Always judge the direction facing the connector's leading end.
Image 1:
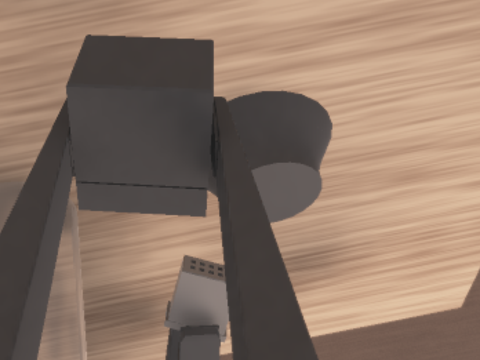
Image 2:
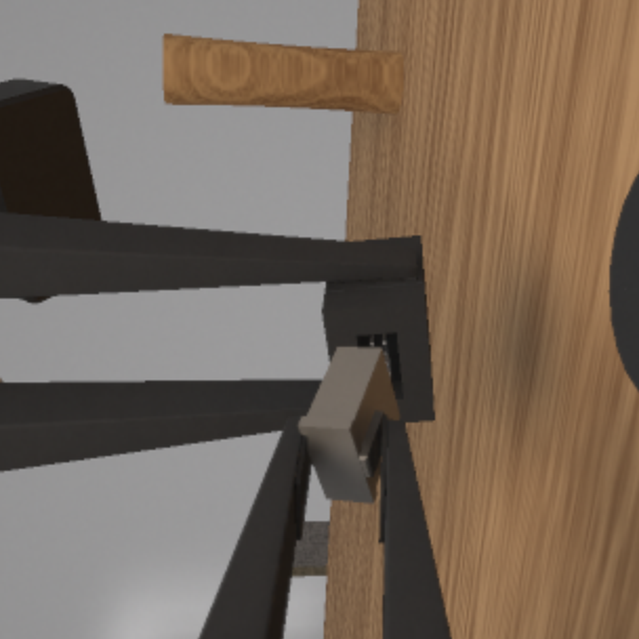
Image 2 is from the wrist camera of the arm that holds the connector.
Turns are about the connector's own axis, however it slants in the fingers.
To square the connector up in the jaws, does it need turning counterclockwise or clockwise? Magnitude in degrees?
Counterclockwise, 14°
